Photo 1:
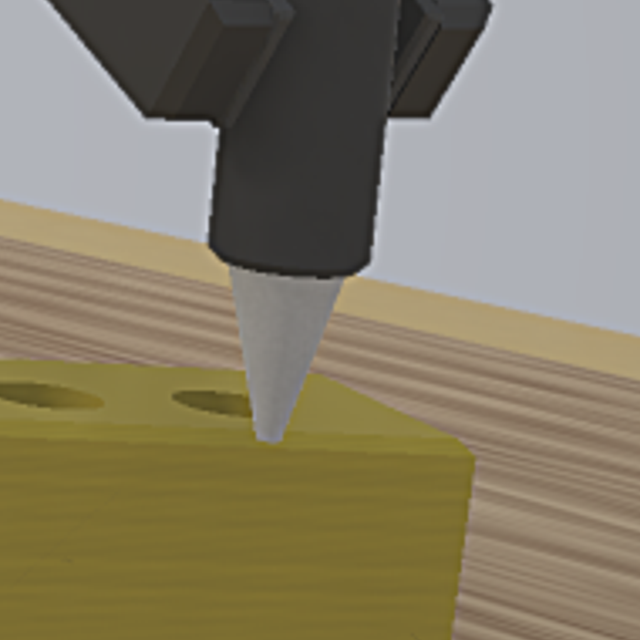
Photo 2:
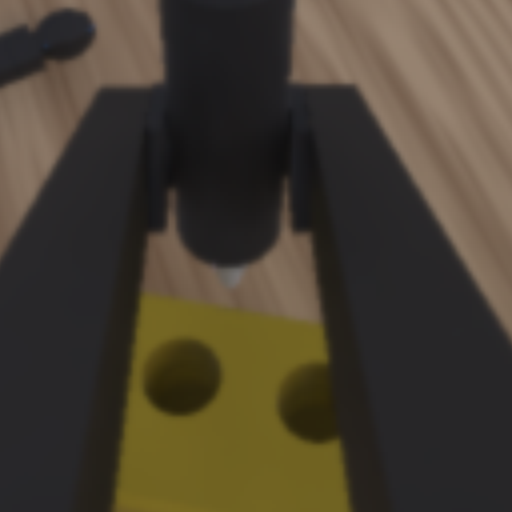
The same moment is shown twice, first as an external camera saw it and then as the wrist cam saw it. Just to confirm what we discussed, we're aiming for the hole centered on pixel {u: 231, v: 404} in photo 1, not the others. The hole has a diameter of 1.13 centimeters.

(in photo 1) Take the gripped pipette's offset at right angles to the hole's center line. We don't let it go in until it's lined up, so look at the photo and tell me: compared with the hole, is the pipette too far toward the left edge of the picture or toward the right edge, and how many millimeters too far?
Toward the right edge, 3.7 mm
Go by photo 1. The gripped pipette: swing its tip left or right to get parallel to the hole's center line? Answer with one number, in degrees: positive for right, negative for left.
-1
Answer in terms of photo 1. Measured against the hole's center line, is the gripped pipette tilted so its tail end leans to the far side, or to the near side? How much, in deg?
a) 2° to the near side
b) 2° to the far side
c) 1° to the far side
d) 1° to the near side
a
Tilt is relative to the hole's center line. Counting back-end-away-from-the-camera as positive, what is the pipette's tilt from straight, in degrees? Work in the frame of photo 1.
-2 degrees
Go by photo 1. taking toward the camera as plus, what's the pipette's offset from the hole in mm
+15.1 mm
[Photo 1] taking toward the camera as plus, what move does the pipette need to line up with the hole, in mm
-15.1 mm
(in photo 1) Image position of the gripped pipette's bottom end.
(268, 439)
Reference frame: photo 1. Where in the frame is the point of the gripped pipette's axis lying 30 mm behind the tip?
(303, 109)
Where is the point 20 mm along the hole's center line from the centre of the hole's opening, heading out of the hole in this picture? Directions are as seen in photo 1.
(257, 196)
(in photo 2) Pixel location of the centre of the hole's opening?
(181, 376)
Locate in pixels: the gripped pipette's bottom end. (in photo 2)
(229, 281)
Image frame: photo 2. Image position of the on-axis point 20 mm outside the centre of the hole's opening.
(168, 312)
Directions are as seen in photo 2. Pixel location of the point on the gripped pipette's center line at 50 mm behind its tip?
(227, 67)
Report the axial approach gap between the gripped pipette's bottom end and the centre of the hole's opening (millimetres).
0.2 mm
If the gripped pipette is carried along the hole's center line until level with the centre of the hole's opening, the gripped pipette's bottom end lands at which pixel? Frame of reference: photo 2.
(229, 282)
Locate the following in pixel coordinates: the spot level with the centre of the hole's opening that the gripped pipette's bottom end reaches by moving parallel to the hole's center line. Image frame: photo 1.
(268, 441)
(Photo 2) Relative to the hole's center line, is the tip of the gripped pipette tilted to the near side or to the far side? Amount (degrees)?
near side, 1°
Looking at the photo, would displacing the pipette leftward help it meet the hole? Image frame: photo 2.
Yes
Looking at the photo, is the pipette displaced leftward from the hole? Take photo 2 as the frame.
No
